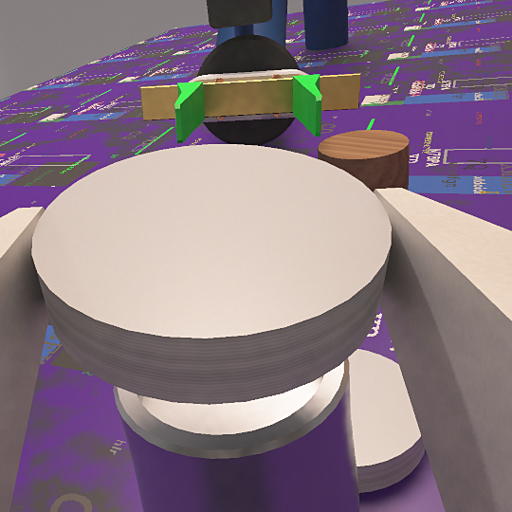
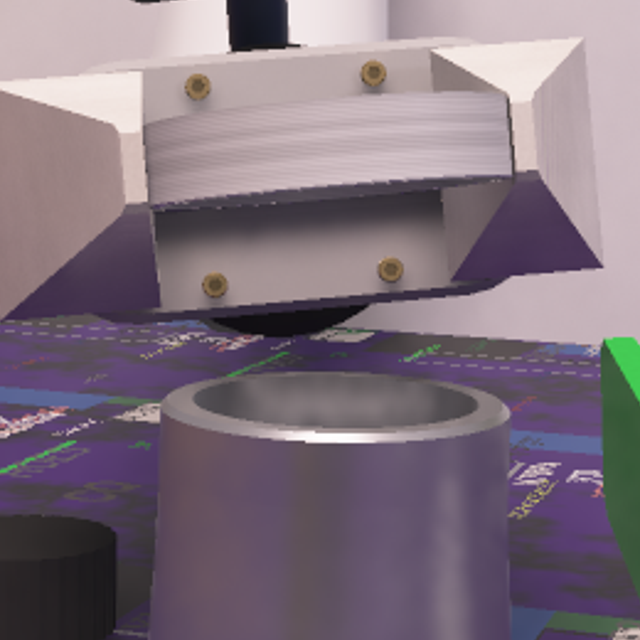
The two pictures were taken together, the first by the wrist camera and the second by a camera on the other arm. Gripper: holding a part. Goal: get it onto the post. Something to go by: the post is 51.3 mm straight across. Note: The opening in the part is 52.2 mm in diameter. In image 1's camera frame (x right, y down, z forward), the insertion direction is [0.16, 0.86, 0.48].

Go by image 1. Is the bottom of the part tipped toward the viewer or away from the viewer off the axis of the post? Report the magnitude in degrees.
7° away
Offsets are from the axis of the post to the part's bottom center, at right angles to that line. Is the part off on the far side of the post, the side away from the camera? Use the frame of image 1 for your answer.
No
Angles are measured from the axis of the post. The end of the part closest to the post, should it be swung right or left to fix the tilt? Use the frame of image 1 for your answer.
It should be swung right.
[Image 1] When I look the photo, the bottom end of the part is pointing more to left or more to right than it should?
left
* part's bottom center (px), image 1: (210, 276)
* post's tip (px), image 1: (227, 360)
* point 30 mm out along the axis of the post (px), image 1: (207, 239)
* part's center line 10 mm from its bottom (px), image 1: (208, 227)
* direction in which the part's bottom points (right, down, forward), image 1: [0.07, 0.81, 0.58]
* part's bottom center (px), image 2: (331, 193)
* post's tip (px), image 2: (335, 399)
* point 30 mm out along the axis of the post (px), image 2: (340, 195)
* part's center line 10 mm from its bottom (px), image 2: (325, 128)
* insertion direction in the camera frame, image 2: [-0.03, 0.99, 0.10]
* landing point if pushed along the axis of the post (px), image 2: (326, 384)
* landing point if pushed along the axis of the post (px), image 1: (231, 402)
